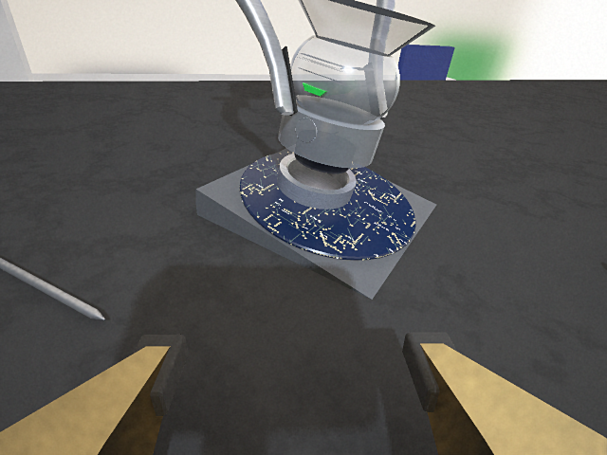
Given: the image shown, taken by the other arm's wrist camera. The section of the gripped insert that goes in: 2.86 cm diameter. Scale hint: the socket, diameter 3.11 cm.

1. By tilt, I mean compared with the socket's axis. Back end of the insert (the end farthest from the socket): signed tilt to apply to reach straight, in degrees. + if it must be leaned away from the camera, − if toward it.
-6°
